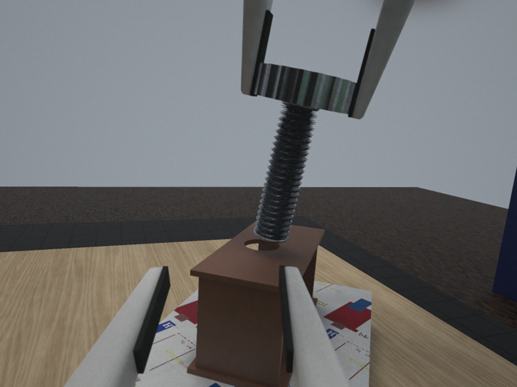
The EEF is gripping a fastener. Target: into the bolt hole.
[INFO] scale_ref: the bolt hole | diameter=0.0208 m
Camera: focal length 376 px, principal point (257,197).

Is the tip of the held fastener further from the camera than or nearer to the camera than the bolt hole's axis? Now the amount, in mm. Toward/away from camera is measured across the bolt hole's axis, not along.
Nearer, 6 mm
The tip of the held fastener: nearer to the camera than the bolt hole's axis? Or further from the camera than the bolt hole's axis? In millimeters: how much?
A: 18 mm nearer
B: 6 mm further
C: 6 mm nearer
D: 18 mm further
C
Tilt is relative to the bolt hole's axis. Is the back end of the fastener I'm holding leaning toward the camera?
Yes.
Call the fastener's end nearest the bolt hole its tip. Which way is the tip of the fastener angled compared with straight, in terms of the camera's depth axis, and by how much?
Away from the camera, 5°
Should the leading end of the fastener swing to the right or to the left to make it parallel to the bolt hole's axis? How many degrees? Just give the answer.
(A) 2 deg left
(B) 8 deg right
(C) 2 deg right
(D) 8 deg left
B
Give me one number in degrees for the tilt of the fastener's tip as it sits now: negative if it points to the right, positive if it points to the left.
+8°
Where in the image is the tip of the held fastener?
(270,235)
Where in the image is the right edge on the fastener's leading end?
(286,239)
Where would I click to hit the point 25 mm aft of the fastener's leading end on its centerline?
(280,193)
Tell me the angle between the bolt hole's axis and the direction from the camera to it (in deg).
72 deg
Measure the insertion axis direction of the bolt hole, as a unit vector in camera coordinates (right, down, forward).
[-0.06, 0.98, 0.19]
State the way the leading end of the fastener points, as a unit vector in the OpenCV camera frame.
[-0.20, 0.94, 0.28]
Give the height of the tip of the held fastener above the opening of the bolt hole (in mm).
7 mm
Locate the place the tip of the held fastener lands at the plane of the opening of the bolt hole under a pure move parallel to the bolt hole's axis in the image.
(269,248)
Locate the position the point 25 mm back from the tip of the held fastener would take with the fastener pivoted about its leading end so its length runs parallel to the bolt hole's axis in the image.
(273,191)
